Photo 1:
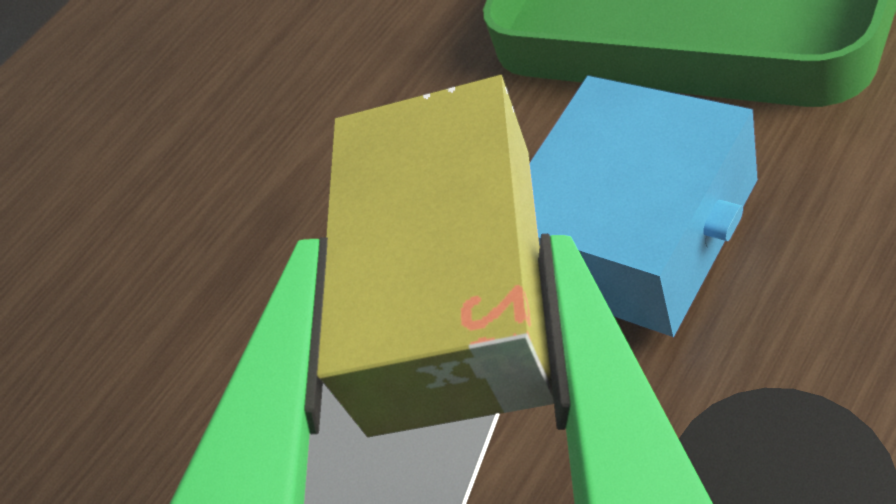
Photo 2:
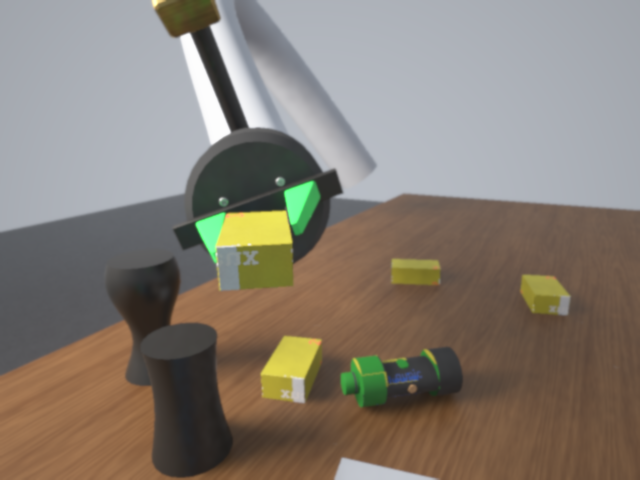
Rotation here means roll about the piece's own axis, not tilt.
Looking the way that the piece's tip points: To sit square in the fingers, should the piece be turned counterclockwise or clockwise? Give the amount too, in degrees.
Clockwise, 18°
